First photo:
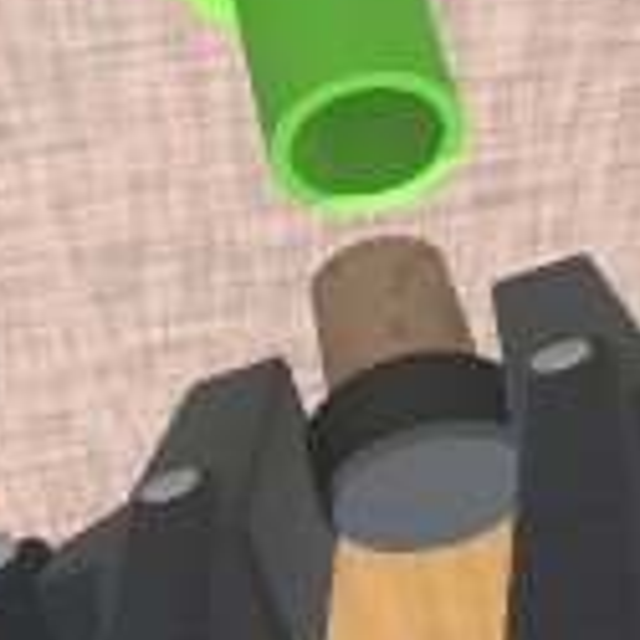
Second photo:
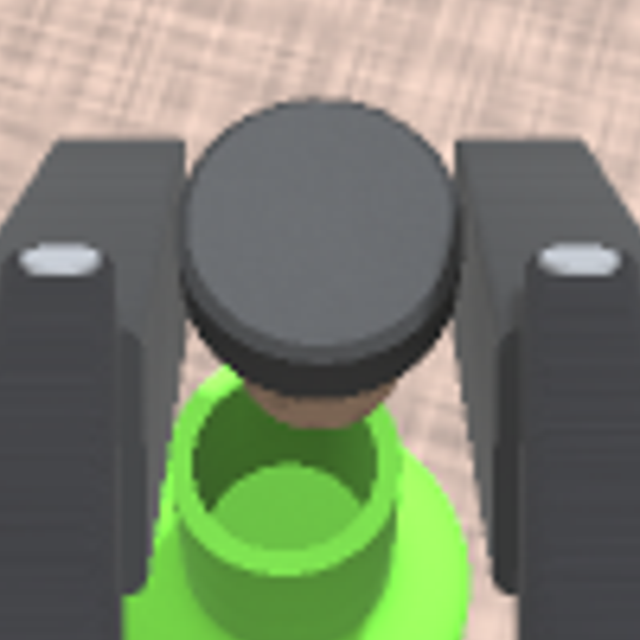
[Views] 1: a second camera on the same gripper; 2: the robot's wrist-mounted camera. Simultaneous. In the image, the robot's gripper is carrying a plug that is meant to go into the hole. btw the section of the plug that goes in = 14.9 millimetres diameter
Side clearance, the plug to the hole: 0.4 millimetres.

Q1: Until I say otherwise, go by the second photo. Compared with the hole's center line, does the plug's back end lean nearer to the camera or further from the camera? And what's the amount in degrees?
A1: 0°
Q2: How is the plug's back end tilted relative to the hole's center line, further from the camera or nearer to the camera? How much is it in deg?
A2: 0°
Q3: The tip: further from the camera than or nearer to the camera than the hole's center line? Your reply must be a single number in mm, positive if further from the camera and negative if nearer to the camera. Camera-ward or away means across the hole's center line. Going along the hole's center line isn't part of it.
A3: 5.1
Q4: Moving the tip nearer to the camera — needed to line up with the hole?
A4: yes
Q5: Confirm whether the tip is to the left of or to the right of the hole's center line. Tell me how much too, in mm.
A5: right, 3.1 mm
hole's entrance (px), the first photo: (367, 144)
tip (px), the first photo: (378, 281)
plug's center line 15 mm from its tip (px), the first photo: (410, 405)
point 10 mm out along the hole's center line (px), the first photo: (388, 220)
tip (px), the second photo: (320, 350)
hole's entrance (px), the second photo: (284, 461)
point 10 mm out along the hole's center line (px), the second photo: (283, 422)
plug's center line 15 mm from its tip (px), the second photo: (320, 278)
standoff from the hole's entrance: 12.5 mm
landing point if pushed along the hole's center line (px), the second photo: (320, 403)
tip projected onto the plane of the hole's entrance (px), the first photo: (353, 185)
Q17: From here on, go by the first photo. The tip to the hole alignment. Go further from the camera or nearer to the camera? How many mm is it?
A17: nearer, 5.5 mm
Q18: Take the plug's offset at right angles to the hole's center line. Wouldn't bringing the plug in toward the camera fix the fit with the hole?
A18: Yes
